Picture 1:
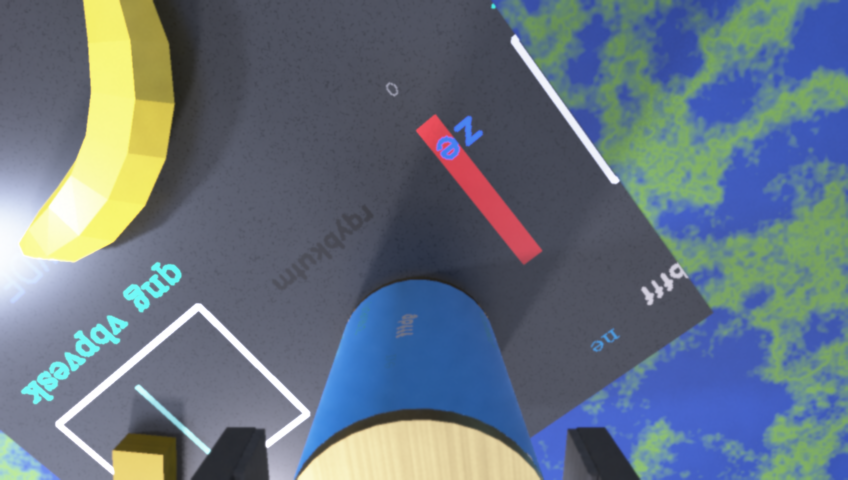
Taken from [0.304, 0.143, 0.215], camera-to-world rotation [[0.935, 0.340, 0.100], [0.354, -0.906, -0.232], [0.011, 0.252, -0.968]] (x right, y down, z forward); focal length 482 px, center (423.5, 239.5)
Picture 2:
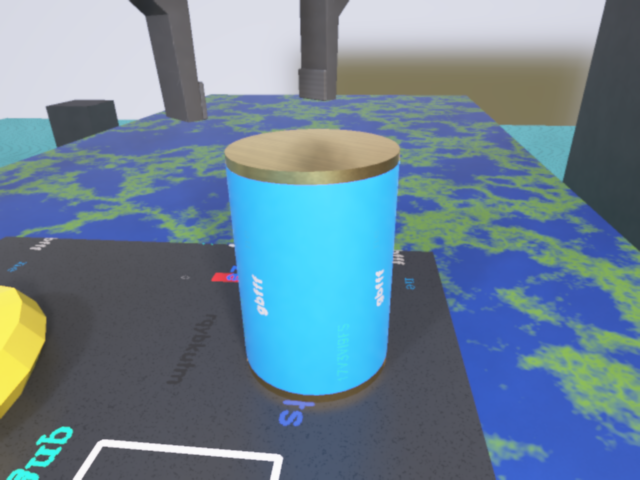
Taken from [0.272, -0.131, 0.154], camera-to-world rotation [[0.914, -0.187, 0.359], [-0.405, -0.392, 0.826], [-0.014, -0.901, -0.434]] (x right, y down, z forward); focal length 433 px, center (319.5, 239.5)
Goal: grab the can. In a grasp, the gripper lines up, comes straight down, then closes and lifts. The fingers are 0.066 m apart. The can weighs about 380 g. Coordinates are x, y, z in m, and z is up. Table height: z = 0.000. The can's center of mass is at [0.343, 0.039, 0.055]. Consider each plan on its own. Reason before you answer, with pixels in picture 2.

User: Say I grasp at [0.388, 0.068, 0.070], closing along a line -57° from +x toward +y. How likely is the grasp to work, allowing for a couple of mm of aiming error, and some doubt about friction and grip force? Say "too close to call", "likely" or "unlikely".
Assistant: Open fingertips: [318, 187] and [423, 209]
Their height above the table: 0.070 m
Way in: clear.
Between the pads: nothing. They close 0.007 m to the side of it.
Answer: unlikely

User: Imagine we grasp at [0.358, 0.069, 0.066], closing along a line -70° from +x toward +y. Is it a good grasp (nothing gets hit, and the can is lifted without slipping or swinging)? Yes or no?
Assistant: Open fingertips: [280, 198] and [365, 230]
Their height above the table: 0.066 m
Way in: a finger hits the can at [382, 138].
Answer: No
